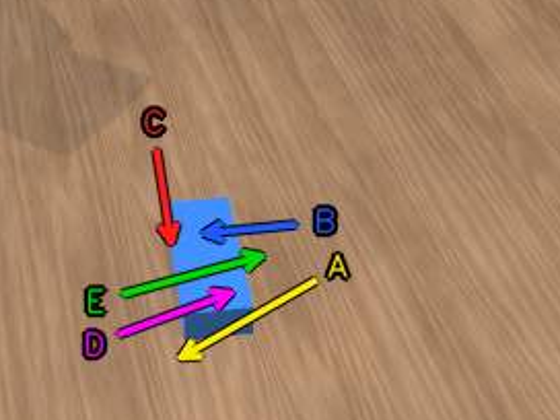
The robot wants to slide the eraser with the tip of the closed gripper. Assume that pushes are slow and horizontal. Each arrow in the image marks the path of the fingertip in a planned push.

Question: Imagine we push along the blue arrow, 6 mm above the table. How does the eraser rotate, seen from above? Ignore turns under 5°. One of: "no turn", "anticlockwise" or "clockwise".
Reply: anticlockwise
